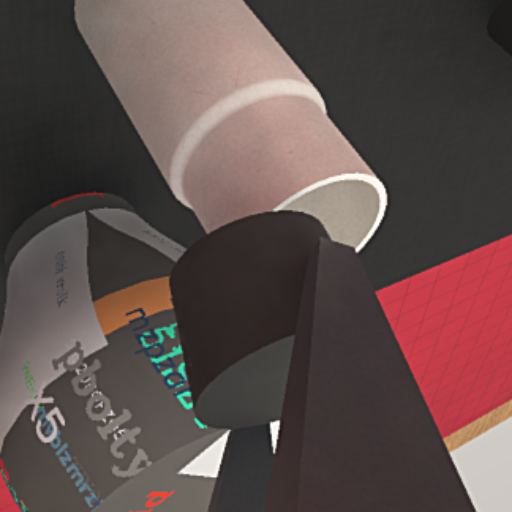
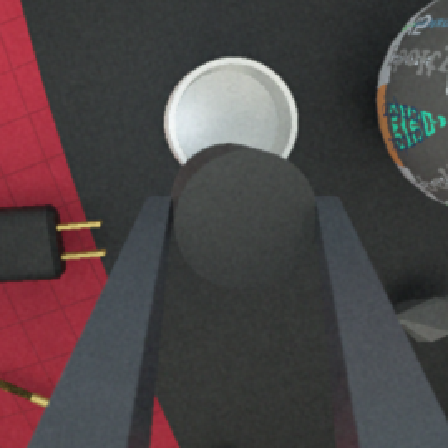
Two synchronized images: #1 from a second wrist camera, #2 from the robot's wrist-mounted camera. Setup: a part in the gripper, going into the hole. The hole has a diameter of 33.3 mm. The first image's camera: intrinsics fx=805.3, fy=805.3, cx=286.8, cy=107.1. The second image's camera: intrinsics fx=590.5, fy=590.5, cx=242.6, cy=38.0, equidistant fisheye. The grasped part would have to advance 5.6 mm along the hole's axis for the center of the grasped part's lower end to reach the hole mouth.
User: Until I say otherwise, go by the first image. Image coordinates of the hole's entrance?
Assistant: [313, 238]
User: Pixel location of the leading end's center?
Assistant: [249, 261]
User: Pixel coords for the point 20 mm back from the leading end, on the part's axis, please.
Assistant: [286, 359]
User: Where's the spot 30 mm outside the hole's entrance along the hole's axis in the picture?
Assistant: [395, 356]
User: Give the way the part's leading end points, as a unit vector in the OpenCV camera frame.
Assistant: [-0.34, -0.72, 0.61]
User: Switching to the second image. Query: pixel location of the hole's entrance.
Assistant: [233, 122]
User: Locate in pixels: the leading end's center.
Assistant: [226, 197]
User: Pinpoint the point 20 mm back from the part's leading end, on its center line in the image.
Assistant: [244, 217]
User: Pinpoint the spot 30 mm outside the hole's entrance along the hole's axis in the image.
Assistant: [246, 121]
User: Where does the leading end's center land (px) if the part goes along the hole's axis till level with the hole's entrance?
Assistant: [225, 195]
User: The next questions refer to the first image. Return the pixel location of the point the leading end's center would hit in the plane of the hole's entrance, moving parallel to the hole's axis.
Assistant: [235, 239]
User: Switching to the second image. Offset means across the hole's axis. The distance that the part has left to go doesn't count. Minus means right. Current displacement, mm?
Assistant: 2.5 mm
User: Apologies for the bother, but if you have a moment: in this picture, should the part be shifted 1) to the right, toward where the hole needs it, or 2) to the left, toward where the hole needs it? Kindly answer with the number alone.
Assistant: 1
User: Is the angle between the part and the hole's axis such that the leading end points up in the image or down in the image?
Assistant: up
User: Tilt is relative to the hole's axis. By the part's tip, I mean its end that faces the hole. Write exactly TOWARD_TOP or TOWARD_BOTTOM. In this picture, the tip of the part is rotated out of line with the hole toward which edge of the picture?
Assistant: TOWARD_TOP
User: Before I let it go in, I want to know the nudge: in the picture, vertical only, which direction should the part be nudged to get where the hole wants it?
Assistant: Up
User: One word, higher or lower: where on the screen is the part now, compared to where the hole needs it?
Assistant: lower
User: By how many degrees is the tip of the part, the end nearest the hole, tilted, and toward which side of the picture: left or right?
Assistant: 7° to the left
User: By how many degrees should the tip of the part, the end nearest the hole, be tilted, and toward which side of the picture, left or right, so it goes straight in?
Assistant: 7° to the right
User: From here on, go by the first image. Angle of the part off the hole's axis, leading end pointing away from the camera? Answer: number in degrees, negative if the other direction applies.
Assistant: 0
